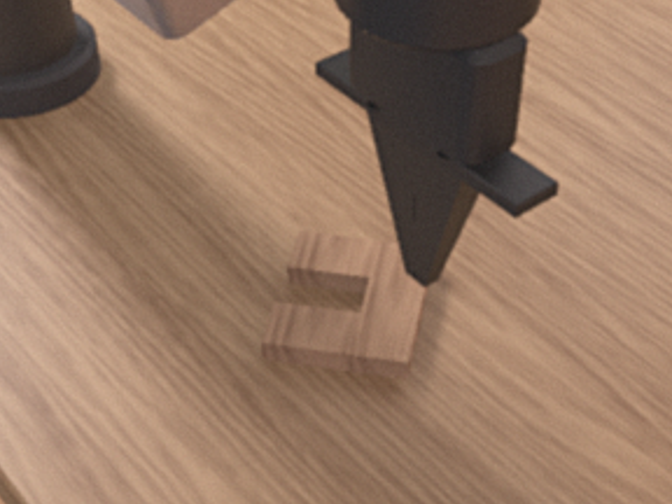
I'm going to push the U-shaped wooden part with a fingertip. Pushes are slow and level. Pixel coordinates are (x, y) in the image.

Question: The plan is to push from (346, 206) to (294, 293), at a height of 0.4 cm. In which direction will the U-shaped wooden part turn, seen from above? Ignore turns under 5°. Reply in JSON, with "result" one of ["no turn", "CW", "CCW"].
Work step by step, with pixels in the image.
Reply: In the image, it goes mostly down.
The center of mass is at (357, 302).
The push's line passes left of the center of mass.
Pushing down, left of the center of mass, turns it counterclockwise.
Answer: {"result": "CCW"}
